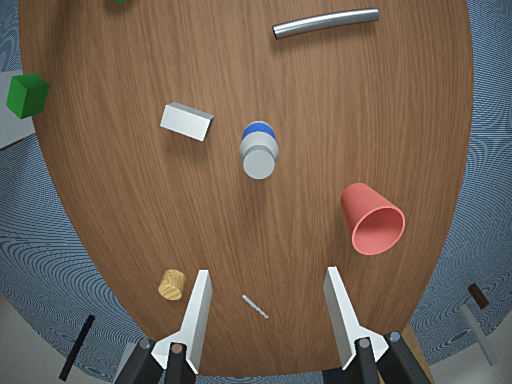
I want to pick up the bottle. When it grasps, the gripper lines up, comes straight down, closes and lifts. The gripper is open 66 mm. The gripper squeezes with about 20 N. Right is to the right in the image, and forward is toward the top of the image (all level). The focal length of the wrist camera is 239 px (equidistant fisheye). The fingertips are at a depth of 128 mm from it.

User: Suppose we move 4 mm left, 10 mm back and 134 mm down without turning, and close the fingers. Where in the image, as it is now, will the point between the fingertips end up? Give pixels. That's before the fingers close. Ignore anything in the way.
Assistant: (260, 191)

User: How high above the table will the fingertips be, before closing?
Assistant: 89 mm

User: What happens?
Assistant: The fingers miss it, and close on air.
